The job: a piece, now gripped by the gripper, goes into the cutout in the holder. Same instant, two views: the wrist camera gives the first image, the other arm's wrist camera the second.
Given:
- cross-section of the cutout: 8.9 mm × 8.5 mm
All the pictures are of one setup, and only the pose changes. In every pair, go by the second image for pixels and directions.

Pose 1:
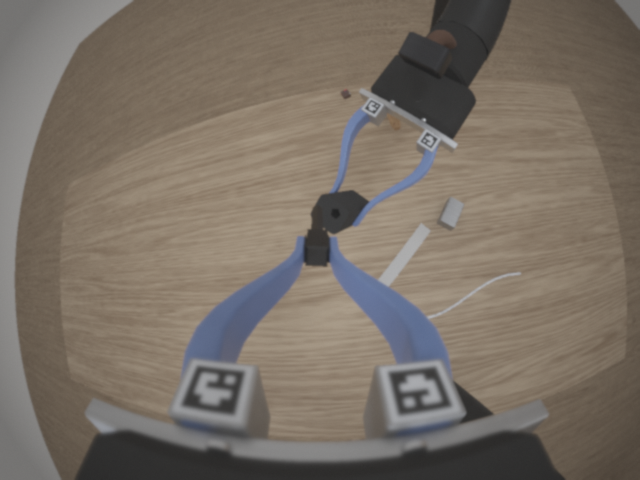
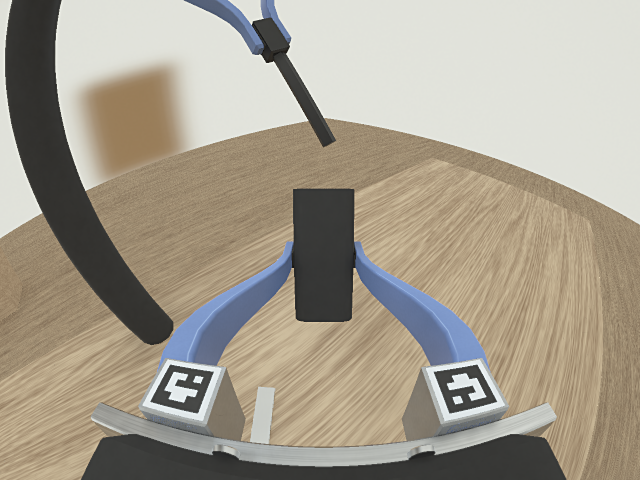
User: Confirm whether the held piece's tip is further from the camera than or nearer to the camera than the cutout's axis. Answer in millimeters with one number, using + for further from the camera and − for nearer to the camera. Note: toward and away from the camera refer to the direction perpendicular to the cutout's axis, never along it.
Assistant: -2
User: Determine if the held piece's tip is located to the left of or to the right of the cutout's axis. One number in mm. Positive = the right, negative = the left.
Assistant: 7

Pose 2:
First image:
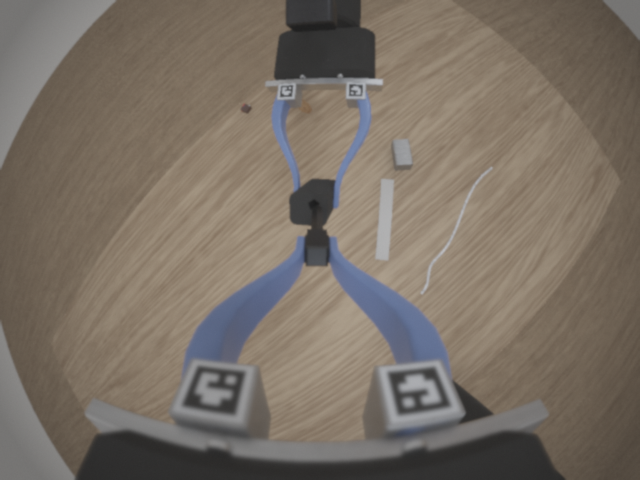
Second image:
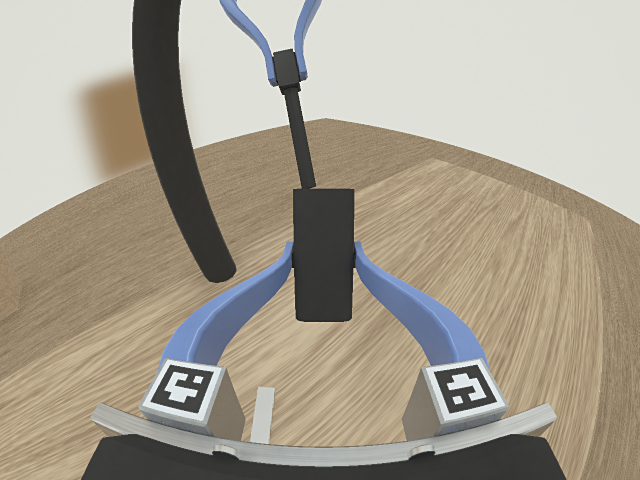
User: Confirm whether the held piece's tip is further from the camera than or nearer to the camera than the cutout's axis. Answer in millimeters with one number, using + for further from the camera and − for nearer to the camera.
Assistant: 3
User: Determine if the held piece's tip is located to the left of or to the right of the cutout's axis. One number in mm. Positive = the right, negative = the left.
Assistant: -3
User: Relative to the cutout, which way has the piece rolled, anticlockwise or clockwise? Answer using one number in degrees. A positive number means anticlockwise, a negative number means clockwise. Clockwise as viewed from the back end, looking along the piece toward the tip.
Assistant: 0

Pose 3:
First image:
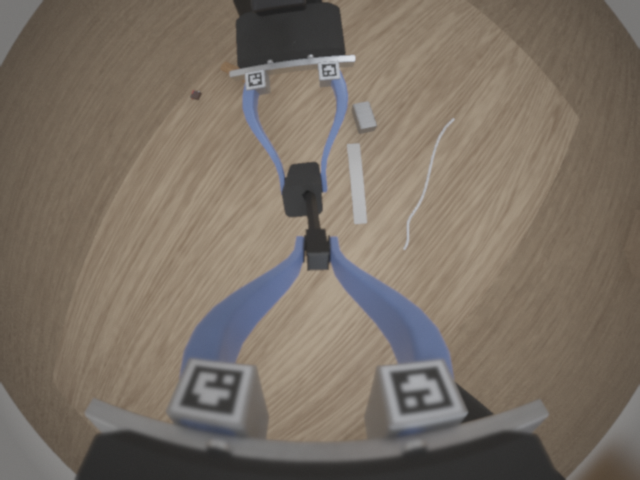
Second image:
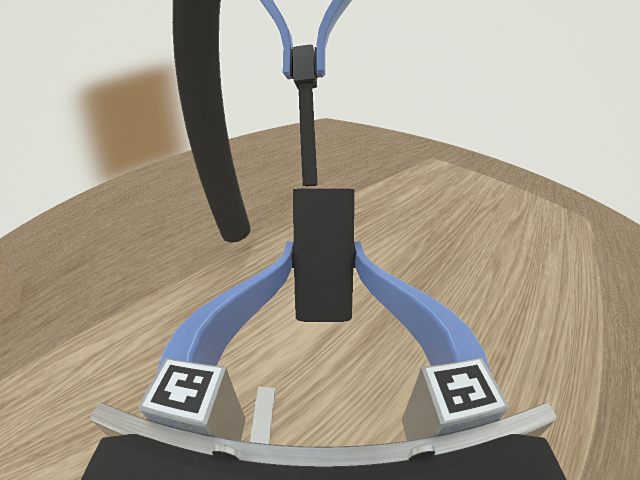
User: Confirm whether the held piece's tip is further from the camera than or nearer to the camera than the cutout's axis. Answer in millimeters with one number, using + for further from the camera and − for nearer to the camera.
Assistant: 0
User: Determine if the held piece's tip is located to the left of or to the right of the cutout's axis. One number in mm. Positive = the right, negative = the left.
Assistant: -2
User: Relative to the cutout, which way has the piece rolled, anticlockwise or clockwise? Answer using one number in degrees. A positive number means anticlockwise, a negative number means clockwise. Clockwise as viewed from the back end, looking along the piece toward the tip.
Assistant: -6

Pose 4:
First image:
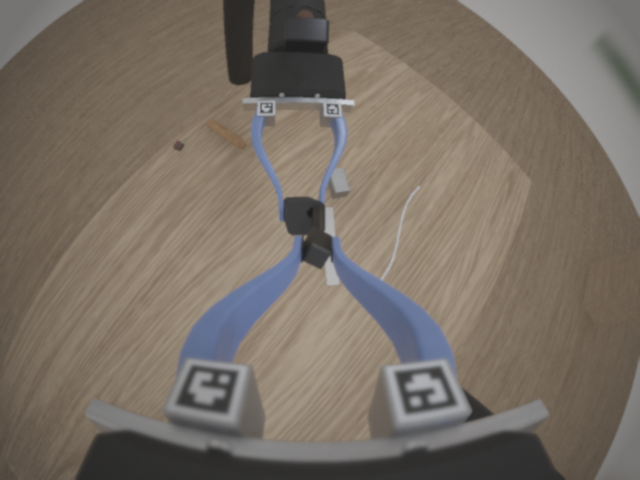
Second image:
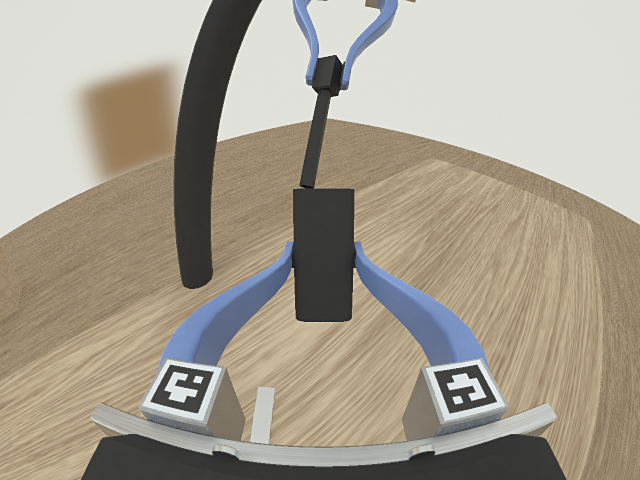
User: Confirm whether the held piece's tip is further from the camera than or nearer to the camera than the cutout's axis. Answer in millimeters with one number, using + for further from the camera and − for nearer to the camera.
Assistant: -3
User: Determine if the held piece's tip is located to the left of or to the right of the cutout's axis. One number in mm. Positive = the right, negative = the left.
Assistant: -4
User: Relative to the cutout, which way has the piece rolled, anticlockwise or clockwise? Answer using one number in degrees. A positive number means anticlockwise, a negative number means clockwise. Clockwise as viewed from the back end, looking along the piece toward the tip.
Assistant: -28
